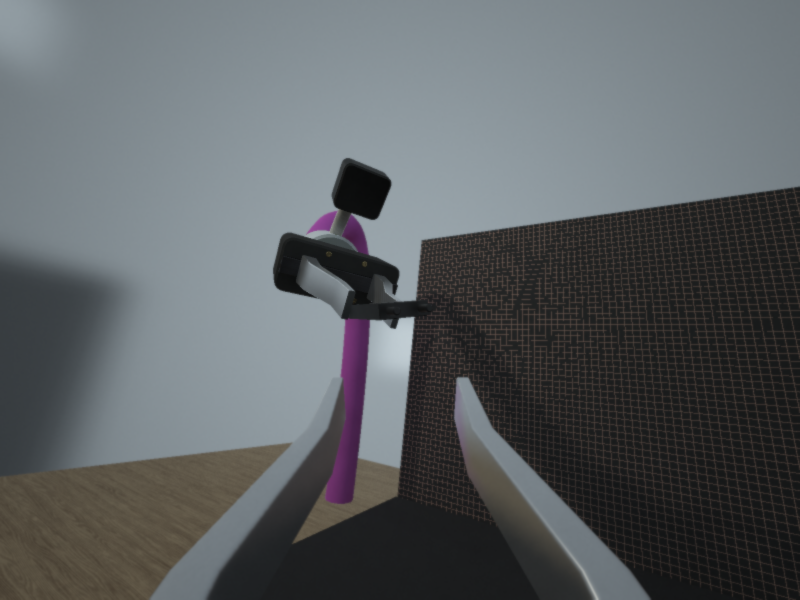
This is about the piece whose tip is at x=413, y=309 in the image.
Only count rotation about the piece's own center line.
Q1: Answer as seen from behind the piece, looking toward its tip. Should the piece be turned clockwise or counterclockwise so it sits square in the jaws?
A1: Counterclockwise

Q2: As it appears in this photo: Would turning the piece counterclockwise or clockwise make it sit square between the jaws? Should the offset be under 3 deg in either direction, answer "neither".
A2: Clockwise

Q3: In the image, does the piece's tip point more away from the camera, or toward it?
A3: Toward

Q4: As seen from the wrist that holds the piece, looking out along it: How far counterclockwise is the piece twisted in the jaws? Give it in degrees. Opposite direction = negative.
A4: -16
